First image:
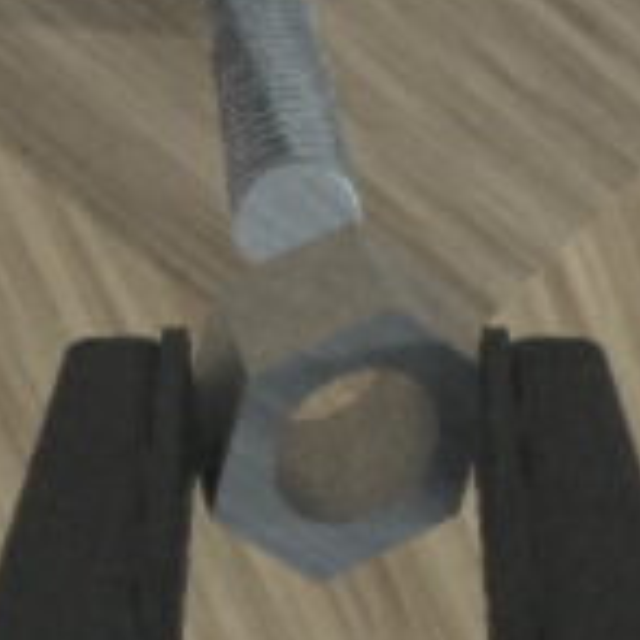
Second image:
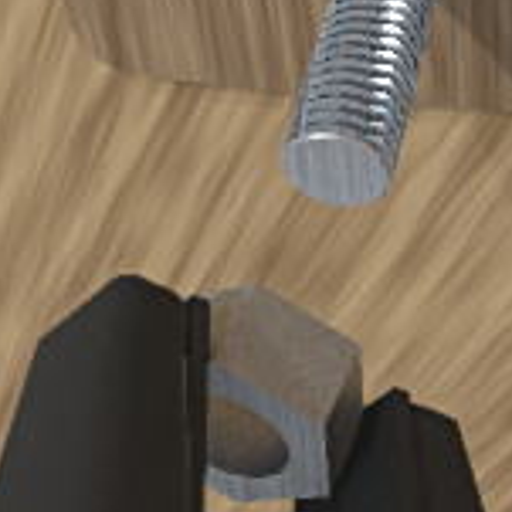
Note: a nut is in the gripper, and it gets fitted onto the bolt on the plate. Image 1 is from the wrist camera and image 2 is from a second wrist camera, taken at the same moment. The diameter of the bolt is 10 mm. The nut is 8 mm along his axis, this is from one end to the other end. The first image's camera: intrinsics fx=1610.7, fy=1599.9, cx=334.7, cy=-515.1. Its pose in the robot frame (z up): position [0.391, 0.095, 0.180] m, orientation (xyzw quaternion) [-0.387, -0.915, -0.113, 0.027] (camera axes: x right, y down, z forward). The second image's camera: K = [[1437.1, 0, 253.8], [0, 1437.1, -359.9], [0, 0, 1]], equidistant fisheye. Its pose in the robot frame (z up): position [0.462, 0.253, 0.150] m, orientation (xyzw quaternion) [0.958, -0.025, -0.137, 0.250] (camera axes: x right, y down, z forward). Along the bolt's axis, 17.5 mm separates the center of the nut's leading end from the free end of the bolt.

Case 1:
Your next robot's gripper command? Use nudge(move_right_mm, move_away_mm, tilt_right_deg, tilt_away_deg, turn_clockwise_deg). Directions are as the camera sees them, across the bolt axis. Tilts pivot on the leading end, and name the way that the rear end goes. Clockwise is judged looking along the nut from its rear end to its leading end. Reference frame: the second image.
nudge(1.1, -3.4, 8, 5, 0)
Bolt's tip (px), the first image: [297, 223]
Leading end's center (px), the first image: [315, 348]
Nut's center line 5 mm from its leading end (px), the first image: [339, 405]
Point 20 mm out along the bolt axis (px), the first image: [333, 424]
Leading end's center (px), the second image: [267, 357]
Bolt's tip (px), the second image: [335, 172]
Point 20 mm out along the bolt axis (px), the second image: [278, 366]
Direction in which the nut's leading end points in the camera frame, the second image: [0.37, -0.37, 0.85]
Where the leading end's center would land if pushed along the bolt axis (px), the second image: [316, 192]
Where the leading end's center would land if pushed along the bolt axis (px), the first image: [286, 182]
